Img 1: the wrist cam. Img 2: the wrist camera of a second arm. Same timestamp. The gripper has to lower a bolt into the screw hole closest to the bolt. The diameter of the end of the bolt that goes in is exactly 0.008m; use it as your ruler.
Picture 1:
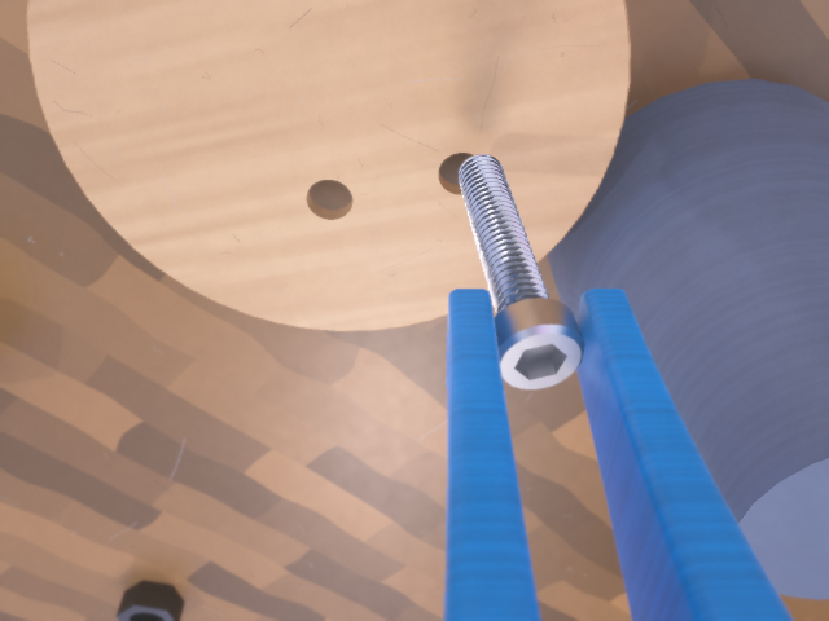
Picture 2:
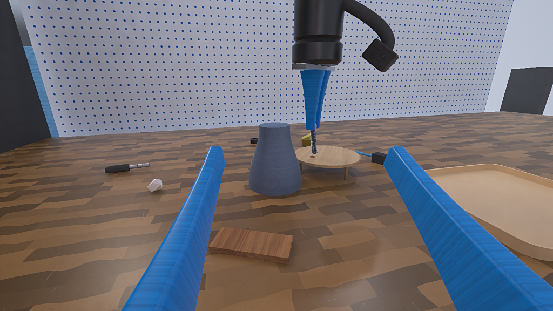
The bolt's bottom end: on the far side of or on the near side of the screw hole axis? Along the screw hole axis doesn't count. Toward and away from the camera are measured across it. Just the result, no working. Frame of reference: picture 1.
Near side
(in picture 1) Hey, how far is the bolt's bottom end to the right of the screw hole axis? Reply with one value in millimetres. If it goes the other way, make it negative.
3
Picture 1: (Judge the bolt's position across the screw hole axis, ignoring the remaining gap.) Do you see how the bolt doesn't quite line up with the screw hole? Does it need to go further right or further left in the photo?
It needs to go further left.
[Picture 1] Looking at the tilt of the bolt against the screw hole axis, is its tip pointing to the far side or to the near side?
Near side
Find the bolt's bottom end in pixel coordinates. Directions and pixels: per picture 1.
(479, 172)
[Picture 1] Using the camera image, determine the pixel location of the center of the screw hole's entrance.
(461, 174)
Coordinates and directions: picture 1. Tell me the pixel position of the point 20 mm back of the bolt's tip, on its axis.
(502, 243)
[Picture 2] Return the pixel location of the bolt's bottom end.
(314, 153)
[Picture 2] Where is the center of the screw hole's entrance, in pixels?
(312, 156)
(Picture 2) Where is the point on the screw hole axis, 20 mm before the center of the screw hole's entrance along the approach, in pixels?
(313, 144)
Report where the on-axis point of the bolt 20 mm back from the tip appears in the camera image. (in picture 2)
(313, 140)
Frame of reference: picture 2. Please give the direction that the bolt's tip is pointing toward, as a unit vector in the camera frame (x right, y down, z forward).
[0.15, 0.93, 0.34]
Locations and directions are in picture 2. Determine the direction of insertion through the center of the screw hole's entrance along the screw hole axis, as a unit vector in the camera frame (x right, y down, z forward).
[0.02, 0.95, 0.30]
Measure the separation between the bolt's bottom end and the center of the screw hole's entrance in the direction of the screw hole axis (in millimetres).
7
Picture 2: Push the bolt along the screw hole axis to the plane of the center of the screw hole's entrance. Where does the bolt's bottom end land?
(314, 157)
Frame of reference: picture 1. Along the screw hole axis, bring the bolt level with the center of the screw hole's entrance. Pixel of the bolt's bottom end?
(477, 153)
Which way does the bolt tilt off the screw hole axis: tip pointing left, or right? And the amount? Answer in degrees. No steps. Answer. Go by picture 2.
7° right
